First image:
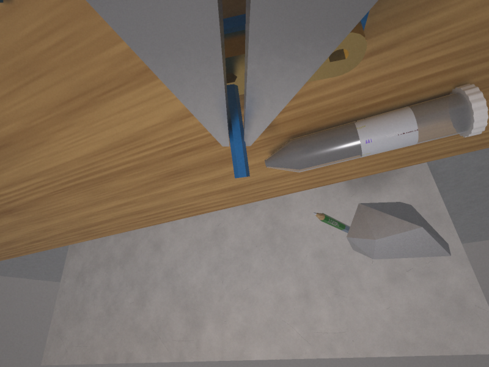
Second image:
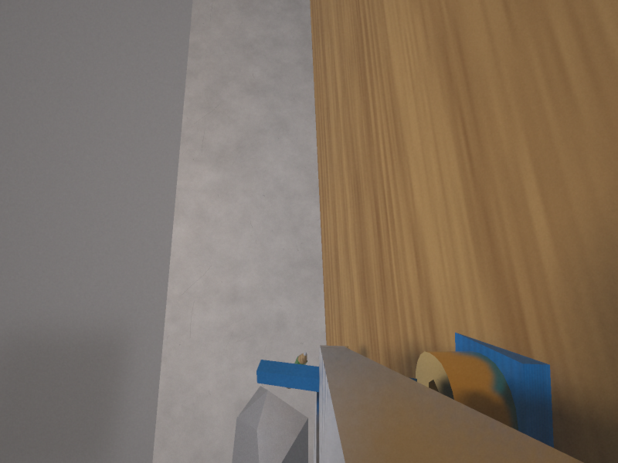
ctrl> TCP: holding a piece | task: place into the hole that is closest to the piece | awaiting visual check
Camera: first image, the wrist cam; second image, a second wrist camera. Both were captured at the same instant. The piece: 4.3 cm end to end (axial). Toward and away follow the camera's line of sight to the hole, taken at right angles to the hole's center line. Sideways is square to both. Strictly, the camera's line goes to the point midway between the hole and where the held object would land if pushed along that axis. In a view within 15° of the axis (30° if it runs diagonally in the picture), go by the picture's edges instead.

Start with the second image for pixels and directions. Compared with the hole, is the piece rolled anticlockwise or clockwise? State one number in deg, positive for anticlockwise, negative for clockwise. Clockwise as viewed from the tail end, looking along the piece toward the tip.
-11
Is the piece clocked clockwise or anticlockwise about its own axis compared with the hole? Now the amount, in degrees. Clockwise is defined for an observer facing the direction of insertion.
11° clockwise
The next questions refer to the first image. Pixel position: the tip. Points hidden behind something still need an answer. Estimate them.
[230, 86]
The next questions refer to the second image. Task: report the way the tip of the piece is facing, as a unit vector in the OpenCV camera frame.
[0.95, -0.01, -0.32]
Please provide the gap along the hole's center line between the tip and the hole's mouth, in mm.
3.8
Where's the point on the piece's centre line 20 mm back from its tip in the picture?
[338, 381]
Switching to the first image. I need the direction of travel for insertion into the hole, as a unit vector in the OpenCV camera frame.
[-0.09, -0.94, 0.31]
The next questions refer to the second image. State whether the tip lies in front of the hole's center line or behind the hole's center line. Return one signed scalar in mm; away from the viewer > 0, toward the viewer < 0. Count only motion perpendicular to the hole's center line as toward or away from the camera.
+1.0
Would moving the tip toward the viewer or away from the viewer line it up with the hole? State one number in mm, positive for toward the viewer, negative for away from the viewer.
+1.0
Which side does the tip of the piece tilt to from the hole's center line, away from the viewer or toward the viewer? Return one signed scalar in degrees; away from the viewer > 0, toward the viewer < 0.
-19
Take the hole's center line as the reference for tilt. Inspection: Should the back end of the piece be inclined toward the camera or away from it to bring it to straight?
The back end should be inclined 19° toward the camera.
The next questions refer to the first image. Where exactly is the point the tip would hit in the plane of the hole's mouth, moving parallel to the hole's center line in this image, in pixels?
[229, 80]
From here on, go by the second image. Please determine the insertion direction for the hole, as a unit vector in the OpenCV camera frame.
[1.00, 0.01, 0.03]
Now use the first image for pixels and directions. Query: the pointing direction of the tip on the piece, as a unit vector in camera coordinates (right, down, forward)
[-0.13, -0.99, -0.03]
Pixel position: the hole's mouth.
[229, 78]
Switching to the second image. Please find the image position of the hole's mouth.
[433, 395]
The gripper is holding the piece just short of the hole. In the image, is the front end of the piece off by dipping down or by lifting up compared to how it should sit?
down
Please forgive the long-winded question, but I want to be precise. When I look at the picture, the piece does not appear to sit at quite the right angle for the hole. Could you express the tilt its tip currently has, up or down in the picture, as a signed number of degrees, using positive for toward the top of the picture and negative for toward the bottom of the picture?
-8°
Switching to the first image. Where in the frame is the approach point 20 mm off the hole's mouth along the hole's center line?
[232, 115]
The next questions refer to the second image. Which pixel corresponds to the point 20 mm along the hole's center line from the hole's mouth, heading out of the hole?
[353, 395]
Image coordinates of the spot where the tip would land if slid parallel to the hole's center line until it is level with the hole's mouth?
[432, 392]
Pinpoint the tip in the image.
[416, 392]
